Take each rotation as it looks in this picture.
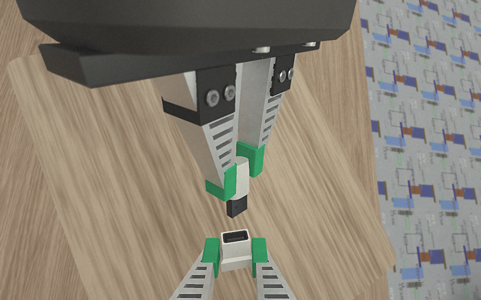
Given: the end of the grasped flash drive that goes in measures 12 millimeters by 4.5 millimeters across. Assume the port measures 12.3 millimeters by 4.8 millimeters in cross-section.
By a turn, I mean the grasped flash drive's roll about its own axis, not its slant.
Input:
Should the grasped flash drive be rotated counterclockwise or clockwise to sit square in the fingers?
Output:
Counterclockwise
